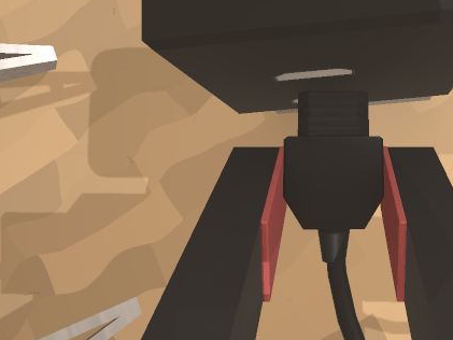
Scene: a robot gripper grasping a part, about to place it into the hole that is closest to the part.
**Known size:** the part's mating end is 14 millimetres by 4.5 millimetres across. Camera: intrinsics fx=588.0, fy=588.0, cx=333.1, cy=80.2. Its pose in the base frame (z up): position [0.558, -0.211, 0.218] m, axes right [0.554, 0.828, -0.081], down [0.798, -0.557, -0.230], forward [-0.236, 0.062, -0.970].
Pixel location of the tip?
[333, 92]

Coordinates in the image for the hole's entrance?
[313, 74]

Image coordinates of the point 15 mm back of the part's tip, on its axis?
[333, 168]

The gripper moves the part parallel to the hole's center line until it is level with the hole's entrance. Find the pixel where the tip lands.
[332, 81]

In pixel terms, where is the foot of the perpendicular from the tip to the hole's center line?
[314, 86]

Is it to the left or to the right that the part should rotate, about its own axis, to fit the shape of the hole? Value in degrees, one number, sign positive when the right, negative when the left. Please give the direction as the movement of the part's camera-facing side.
-5

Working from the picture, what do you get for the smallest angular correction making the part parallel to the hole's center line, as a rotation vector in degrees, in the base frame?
[-1, -3, 4]

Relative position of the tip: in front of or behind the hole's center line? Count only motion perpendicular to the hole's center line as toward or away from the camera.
behind

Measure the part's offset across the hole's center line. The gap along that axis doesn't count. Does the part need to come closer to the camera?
Yes.

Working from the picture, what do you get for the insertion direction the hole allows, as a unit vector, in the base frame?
[-0.87, 0.49, 0.00]

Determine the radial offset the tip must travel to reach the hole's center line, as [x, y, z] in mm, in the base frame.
[-1.5, -2.6, 7.0]

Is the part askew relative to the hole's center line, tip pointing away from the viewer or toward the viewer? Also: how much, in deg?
3 degrees toward

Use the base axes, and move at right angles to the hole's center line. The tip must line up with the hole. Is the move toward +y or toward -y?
-y

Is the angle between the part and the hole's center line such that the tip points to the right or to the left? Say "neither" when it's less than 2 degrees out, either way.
right

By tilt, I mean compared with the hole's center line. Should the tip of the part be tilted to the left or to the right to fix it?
The tip should be tilted to the left.

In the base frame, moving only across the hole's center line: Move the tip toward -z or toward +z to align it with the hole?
+z
